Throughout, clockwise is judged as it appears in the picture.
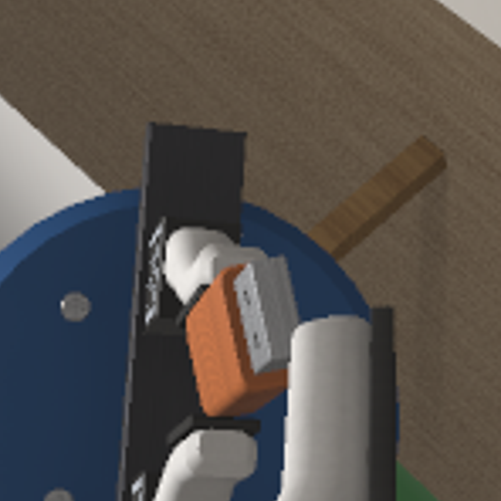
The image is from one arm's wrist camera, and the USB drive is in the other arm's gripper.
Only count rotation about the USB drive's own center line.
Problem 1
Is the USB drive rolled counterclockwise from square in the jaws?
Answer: yes
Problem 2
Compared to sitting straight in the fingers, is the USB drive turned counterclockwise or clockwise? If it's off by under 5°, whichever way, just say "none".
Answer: counterclockwise
